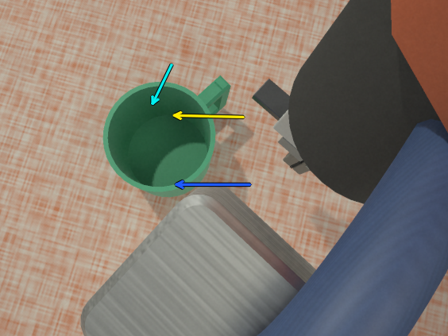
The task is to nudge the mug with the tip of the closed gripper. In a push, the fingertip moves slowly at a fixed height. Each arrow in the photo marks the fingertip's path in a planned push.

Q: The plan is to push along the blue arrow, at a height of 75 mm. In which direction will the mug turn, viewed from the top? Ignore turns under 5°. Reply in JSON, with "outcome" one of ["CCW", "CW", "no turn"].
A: {"outcome": "CW"}
